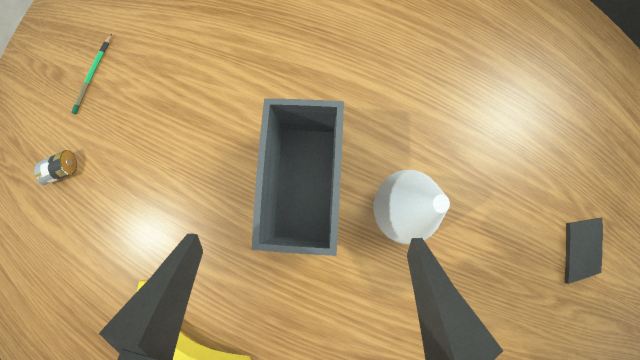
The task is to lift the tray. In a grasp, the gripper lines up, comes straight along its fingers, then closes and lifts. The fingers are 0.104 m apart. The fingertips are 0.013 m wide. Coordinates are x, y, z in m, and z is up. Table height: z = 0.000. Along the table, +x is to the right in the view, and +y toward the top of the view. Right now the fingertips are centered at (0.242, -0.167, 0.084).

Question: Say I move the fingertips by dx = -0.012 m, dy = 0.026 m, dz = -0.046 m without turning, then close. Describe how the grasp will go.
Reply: It's held firmly, and lifts cleanly.

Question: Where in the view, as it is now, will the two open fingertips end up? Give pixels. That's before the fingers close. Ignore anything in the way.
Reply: (211, 195) and (370, 198)

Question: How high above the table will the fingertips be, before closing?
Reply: 0.039 m
